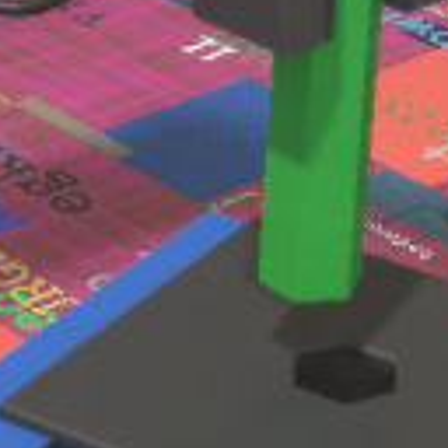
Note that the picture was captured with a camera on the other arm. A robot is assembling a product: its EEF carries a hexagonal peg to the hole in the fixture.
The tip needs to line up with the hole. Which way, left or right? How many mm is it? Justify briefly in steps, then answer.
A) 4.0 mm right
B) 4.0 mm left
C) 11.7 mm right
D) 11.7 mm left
Tip at [309, 281], hole at [345, 371]
Gap along the axis ≈ 7.8 mm
Pushed straight in, it lands at [304, 351]
Its miss has a component of 41.7 px left
Scale that way ≈ 10.36 px/mm
Offset = 41.7 / 10.36 = 4.0 mm
Final answer: A
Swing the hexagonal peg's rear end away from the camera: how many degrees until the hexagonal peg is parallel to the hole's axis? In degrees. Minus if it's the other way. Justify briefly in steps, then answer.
Tip at [309, 281]
20 mm back along its center line: [323, 94]
If it were straight, that would be at [323, 94]
The difference has a component of 0.0 px away from the camera
At about 4.69 px/mm, that's 0.0 / 4.69 = 0.0 mm
Its rear end leans asin(0.0 / 20) = 0° that way
Final answer: 0
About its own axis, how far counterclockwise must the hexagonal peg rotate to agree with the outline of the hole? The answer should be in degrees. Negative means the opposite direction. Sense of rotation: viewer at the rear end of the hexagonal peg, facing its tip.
16
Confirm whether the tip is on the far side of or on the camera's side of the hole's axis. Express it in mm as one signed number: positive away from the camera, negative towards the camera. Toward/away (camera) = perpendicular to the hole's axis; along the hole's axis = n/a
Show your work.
Tip at [309, 281], hole at [345, 371]
Gap along the axis ≈ 7.8 mm
Pushed straight in, it lands at [304, 351]
Its miss has a component of 16.0 px away from the camera
Scale that way ≈ 5.48 px/mm
Offset = 16.0 / 5.48 = 2.9 mm
Final answer: 2.9
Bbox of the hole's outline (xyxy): [294, 342, 395, 401]
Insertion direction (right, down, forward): [-0.07, 0.92, 0.39]
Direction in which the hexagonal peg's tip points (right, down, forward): [-0.07, 0.92, 0.39]
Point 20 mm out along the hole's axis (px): [359, 186]
